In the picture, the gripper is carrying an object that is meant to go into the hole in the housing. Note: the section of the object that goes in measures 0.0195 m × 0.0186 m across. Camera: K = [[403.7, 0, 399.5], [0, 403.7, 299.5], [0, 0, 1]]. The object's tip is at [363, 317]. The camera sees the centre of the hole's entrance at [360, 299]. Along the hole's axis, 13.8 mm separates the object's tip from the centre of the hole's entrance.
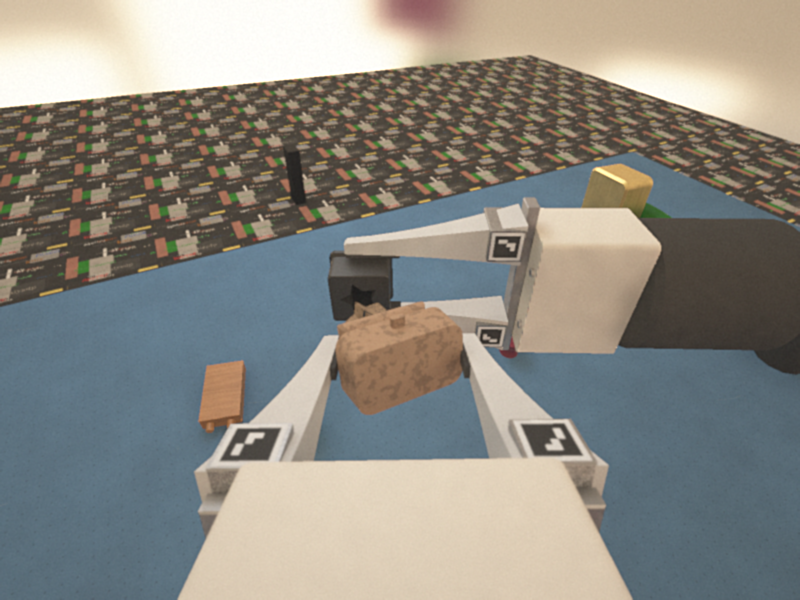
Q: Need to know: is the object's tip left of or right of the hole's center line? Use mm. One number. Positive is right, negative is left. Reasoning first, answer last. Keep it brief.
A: Tip at [363, 317], hole at [360, 299]
Gap along the axis ≈ 13.8 mm
Pushed straight in, it lands at [364, 299]
Its miss has a component of 4.8 px right
Scale that way ≈ 1.93 px/mm
Offset = 4.8 / 1.93 = 2.5 mm
So: 2.5

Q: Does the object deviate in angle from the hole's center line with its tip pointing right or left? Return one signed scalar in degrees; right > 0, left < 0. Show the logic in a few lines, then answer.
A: Tip at [363, 317]
50 mm back along its center line: [410, 368]
If it were straight, that would be at [355, 399]
The difference has a component of 51.2 px right
At about 2.52 px/mm, that's 51.2 / 2.52 = 20.3 mm
Its back end leans asin(20.3 / 50) = 24° that way, so its tip points left
So: -24

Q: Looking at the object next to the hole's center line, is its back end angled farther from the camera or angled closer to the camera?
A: Closer
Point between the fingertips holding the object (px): [399, 339]
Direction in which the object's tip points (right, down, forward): [-0.45, -0.37, 0.81]
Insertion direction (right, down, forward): [-0.01, -0.62, 0.78]
